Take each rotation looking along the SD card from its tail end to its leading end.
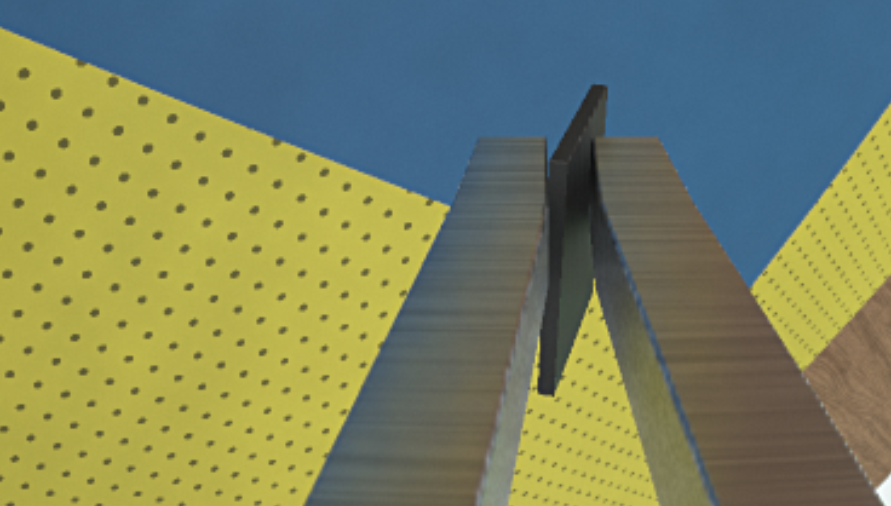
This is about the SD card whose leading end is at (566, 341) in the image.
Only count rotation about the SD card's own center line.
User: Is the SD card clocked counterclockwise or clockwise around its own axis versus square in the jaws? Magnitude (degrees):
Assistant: clockwise, 14°

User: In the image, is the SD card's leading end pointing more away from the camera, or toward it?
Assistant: away

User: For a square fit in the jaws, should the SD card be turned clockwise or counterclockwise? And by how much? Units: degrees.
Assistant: counterclockwise, 14°
